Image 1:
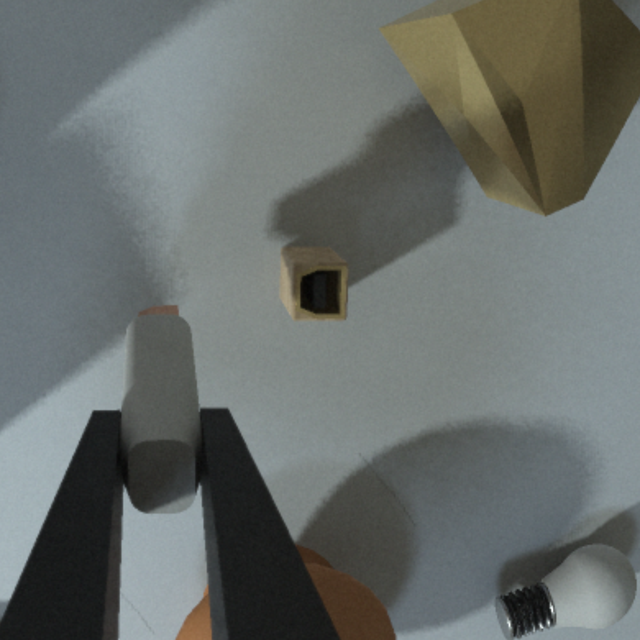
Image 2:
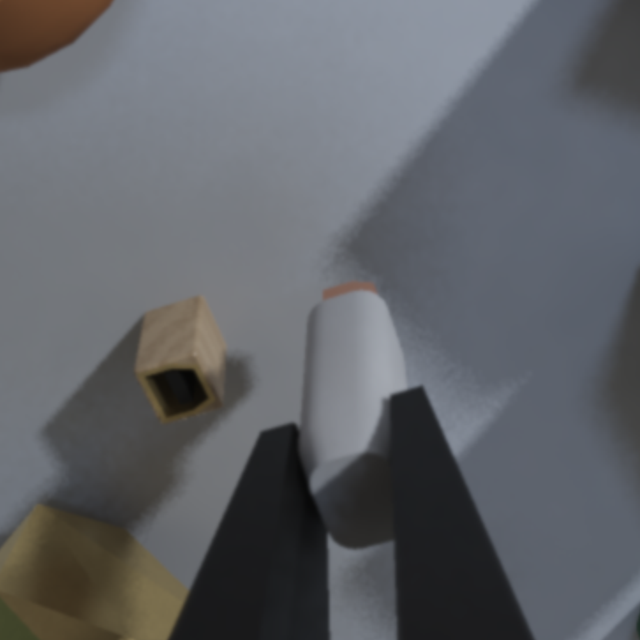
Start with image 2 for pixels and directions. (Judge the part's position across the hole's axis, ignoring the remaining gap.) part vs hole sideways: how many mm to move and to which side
26 mm, left
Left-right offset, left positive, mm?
-26 mm
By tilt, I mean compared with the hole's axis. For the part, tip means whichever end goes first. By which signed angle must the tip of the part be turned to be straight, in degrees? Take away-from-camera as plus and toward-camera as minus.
-8°
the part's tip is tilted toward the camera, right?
no
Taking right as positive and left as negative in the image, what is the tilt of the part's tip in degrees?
3°
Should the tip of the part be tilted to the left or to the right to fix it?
The tip should be tilted to the left.
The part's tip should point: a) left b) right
a
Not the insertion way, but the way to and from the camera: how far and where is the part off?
16 mm too close to the camera
